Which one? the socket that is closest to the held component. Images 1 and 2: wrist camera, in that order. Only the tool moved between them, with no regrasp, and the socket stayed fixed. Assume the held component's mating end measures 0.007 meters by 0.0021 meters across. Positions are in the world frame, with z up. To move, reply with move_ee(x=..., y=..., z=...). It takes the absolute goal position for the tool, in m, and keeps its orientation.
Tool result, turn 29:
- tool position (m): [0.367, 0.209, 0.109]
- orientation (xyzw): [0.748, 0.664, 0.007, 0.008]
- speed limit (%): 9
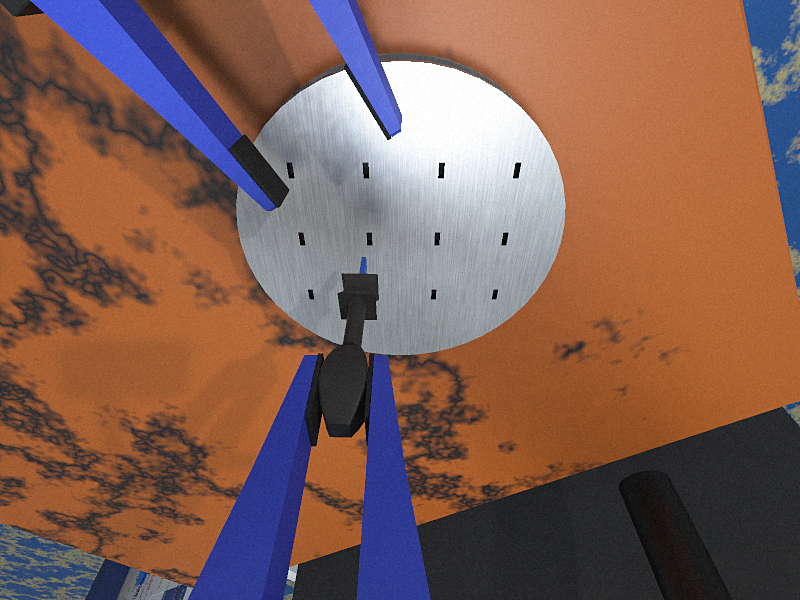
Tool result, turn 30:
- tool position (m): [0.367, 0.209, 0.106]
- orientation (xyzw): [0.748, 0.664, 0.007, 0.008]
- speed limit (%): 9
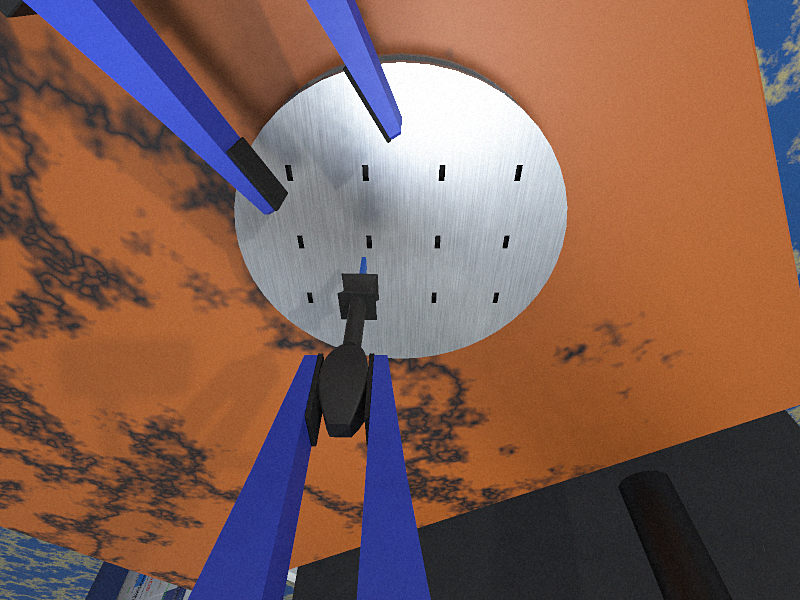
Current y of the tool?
0.209 m
